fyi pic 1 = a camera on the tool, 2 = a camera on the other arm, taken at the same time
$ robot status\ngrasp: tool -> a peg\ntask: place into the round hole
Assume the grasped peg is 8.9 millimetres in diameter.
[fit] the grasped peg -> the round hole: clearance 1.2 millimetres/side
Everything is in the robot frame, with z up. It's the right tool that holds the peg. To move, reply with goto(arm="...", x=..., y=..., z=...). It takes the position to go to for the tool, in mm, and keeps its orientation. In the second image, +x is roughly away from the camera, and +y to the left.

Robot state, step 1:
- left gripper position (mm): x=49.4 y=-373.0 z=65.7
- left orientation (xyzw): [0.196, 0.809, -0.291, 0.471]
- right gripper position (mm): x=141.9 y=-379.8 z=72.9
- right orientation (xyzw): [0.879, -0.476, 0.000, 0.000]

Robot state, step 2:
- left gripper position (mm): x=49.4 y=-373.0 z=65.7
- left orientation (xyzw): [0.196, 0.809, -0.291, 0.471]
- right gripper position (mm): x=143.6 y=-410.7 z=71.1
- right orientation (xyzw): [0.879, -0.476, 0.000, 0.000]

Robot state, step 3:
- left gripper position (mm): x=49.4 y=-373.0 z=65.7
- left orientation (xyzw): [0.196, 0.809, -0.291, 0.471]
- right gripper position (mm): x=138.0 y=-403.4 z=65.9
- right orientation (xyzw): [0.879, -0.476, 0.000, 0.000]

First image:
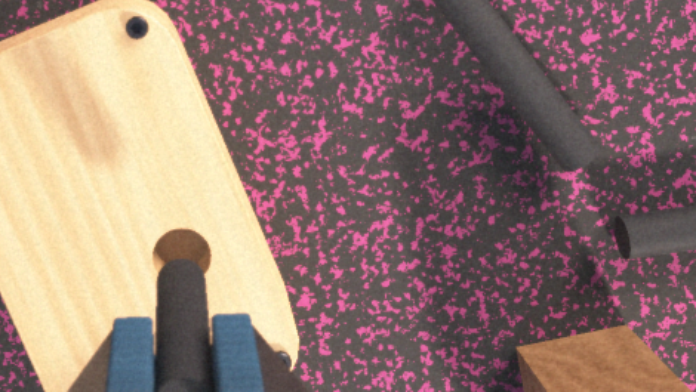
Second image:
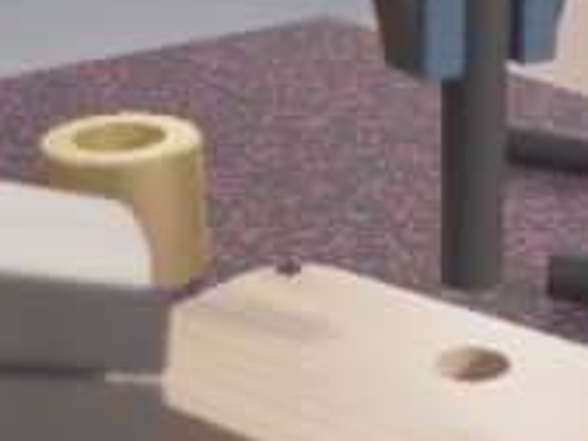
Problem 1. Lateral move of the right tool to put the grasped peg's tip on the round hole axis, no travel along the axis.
goto(arm="right", x=138.2, y=-403.7, z=65.9)
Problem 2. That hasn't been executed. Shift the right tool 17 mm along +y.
goto(arm="right", x=138.0, y=-386.4, z=65.9)
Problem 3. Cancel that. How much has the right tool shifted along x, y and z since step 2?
x=-5.6 y=7.3 z=-5.2
